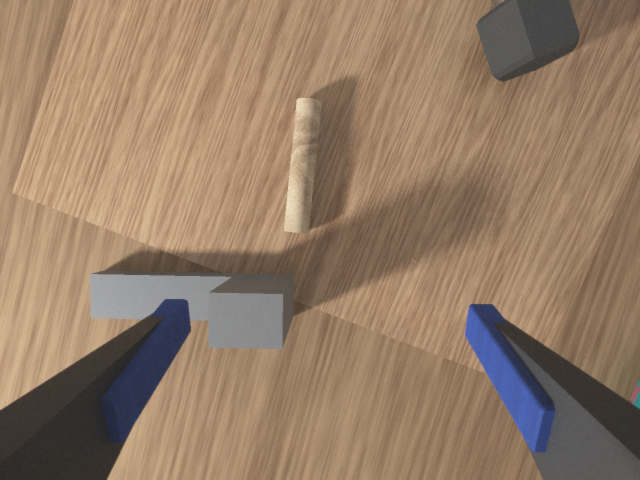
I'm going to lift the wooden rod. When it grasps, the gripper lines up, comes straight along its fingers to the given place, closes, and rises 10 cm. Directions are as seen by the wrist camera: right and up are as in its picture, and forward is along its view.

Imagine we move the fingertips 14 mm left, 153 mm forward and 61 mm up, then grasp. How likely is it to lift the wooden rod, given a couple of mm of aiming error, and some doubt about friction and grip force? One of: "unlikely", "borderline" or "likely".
likely

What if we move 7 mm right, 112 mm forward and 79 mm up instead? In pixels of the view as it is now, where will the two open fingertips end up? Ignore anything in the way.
(269, 133) and (404, 134)

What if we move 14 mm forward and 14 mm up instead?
(204, 260) and (449, 263)
